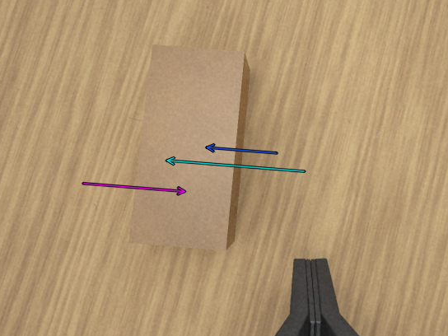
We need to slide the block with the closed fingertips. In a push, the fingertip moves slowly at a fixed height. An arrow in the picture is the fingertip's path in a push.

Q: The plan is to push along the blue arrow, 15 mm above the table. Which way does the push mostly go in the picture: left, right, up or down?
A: left

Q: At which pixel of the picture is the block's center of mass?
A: (195, 147)

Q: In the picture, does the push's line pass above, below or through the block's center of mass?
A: Through it

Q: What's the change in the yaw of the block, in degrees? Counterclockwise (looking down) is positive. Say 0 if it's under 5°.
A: 0
